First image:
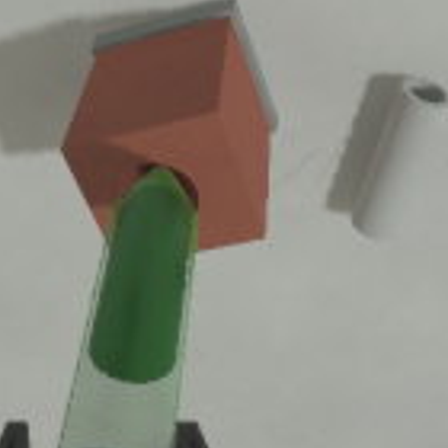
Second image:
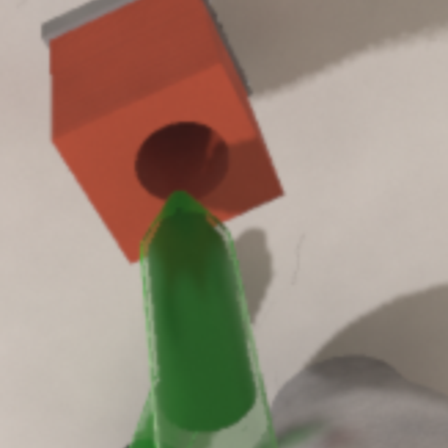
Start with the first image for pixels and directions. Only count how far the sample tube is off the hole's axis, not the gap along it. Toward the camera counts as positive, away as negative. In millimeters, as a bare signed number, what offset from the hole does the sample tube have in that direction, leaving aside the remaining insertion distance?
7.7
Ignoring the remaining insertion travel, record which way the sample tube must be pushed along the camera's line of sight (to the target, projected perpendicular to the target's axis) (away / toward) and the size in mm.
Away, 7.7 mm
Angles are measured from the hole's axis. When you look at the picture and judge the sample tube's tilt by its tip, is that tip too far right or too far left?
The tip is too far left.
